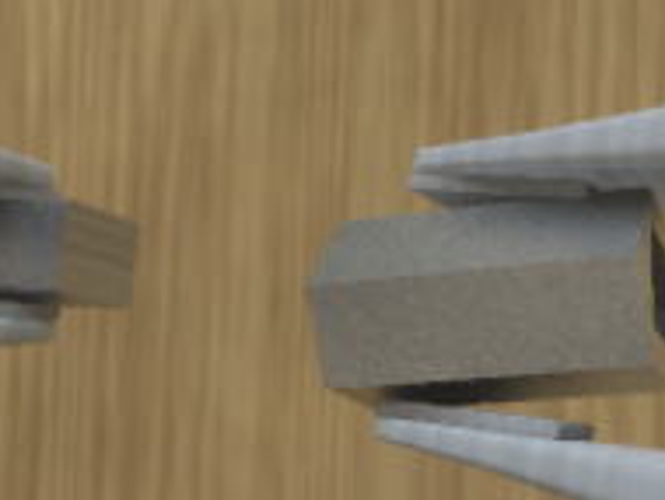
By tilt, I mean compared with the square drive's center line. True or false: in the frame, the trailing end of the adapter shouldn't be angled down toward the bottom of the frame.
False

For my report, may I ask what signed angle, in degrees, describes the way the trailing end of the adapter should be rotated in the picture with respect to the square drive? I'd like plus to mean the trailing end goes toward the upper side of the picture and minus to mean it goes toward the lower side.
-6°

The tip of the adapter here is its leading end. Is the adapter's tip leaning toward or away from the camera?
It's leaning toward the camera.

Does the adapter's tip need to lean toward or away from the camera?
It needs to lean away from the camera.

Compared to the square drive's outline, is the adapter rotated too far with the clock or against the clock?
with

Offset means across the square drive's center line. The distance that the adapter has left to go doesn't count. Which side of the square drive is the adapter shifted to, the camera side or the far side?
The far side, 4.6 mm.

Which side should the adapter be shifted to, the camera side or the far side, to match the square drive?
The camera side, 4.6 mm.

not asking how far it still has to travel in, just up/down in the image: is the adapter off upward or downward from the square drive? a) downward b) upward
a

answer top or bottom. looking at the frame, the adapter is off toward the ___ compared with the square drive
bottom
